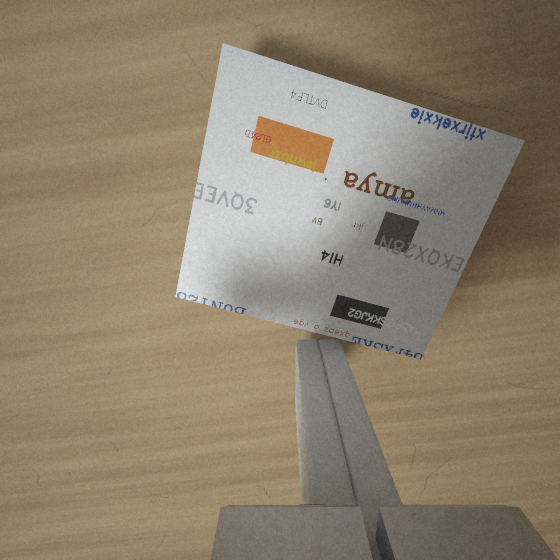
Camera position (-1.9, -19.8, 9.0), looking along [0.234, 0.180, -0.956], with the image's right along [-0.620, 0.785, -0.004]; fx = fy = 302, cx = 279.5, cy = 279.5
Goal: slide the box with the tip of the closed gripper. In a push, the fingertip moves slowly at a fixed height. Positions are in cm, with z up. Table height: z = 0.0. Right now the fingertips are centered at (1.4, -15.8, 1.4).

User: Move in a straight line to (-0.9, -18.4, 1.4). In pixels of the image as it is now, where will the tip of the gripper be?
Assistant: (296, 254)

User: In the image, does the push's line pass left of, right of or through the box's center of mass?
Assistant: Left of it

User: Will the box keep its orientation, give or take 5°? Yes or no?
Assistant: No
